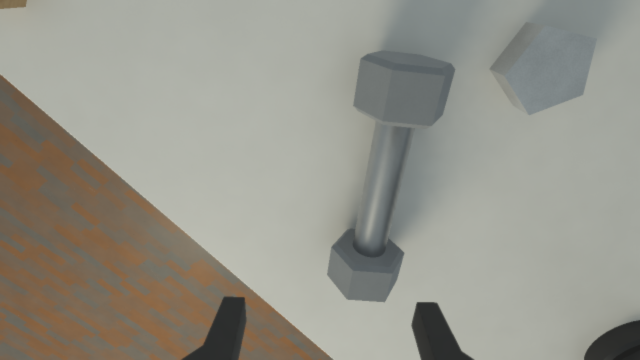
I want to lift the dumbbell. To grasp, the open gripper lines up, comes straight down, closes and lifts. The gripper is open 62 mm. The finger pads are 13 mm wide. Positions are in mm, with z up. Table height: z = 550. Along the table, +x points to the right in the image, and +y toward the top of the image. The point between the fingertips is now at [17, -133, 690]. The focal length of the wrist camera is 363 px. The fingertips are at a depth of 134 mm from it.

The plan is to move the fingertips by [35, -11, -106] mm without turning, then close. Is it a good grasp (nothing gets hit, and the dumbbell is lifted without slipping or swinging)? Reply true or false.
false

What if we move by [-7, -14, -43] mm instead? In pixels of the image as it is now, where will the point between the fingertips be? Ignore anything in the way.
[312, 263]

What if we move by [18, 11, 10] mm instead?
[386, 311]

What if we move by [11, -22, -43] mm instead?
[348, 274]

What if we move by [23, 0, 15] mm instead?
[400, 346]

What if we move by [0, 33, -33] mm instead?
[328, 189]

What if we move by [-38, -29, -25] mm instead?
[246, 314]
